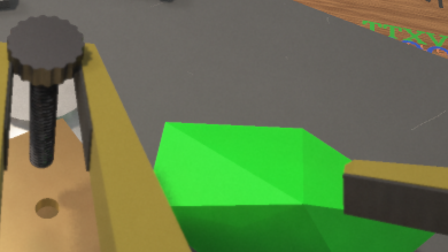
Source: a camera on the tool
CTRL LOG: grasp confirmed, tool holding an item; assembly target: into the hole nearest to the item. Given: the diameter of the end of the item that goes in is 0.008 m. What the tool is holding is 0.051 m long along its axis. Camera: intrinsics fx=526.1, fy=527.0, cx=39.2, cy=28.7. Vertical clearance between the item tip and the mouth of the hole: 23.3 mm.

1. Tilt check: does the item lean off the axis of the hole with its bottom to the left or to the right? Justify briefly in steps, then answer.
Bottom at (41, 158)
50 mm back along its center line: (45, 44)
If it were straight, that would be at (31, 25)
The difference has a component of 12.6 px to the right
At about 3.96 px/mm, that's 12.6 / 3.96 = 3.2 mm
Its back end leans asin(3.2 / 50) = 4° that way, so its bottom points to the left
So: left
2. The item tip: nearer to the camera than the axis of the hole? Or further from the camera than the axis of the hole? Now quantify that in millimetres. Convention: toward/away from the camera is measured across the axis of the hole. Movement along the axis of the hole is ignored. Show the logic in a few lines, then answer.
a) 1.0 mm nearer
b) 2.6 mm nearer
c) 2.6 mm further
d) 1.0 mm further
Bottom at (41, 158), hole at (47, 208)
Gap along the axis ≈ 23.3 mm
Pushed straight in, it lands at (45, 205)
Its miss has a component of 2.6 px further from the camera
Scale that way ≈ 2.52 px/mm
Offset = 2.6 / 2.52 = 1.0 mm
So: d
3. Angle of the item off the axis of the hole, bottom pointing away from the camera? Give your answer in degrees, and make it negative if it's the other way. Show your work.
If it were straight, the item would be seen about 42° from end-on
It's seen about 33° from end-on
Its back end leans 42 - 33 = 9° nearer to the camera, so its bottom points further from the camera
So: 9
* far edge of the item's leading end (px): (40, 147)
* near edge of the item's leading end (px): (42, 169)
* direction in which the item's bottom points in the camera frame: [-0.02, 0.73, 0.68]
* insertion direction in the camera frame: [0.05, 0.82, 0.57]
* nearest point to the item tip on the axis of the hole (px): (43, 160)
